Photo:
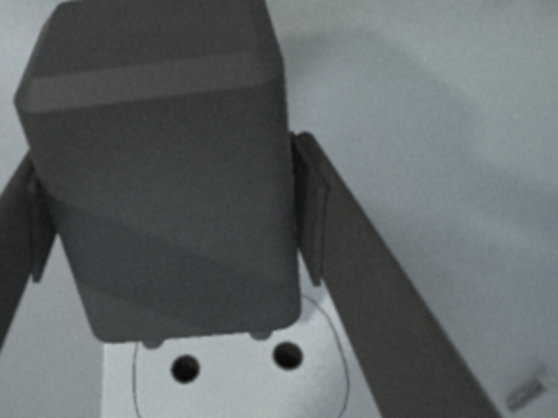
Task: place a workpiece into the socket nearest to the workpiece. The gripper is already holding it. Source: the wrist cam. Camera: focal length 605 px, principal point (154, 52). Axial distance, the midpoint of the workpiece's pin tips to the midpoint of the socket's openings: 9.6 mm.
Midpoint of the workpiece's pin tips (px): (206, 336)
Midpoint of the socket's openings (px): (236, 362)
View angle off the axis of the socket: 30 deg
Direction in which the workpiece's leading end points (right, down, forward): [0.17, 0.86, 0.49]
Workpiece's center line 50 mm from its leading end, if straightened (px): (154, 117)
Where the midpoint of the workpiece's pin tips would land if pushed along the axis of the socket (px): (213, 366)
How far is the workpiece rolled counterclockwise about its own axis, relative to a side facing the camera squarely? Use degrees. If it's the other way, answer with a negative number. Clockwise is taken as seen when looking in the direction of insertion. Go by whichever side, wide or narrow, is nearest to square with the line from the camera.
-7
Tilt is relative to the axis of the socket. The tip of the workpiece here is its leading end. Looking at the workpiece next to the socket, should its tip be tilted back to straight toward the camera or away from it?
Its tip should be tilted back away from the camera.
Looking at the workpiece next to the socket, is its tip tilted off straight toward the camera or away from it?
Its tip is tilted off toward the camera.
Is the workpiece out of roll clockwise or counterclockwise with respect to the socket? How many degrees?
Clockwise, 2 deg
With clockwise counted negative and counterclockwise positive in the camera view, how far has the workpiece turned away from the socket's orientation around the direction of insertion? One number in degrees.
-2°
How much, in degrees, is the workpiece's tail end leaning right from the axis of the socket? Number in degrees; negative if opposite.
1
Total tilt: 3 deg
